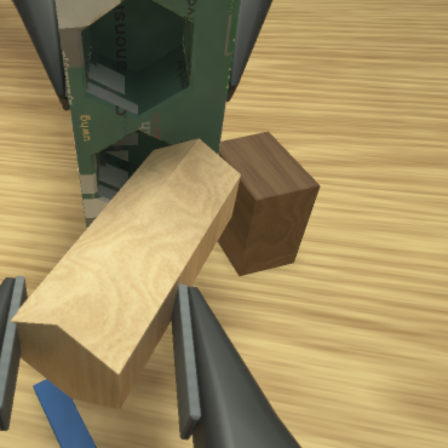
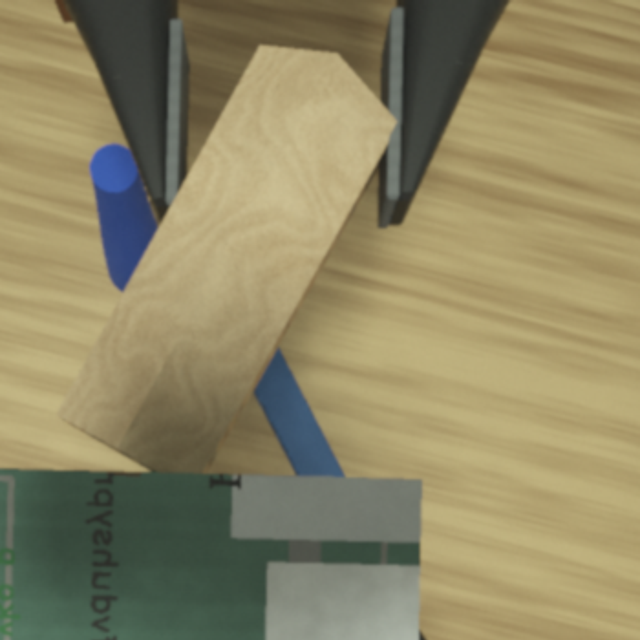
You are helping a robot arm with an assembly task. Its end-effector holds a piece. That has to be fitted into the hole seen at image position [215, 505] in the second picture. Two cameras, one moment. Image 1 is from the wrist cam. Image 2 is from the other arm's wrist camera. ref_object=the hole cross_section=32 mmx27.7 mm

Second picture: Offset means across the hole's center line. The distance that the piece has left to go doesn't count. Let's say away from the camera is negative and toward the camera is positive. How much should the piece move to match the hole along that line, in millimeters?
-2 mm
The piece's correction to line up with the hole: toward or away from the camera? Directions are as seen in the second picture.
Away
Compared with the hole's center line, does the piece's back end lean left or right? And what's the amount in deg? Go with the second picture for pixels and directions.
28° right
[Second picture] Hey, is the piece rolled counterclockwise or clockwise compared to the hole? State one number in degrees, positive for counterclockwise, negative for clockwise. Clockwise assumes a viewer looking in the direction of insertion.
-1
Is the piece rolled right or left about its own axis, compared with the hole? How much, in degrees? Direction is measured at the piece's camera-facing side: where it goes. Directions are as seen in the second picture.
1° left
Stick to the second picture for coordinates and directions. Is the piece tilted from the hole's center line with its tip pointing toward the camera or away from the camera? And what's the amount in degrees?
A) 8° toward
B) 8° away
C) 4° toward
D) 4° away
D
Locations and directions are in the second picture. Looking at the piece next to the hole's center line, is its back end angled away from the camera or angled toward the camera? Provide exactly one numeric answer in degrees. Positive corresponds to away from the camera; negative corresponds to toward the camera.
-4
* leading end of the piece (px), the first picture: (192, 183)
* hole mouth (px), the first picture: (139, 176)
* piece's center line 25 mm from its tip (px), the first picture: (156, 235)
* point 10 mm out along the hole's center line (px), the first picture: (139, 197)
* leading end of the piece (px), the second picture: (129, 457)
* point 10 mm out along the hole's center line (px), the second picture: (216, 451)
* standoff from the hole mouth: 8 mm
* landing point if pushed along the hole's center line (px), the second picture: (128, 502)
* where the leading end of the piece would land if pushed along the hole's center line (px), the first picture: (190, 166)
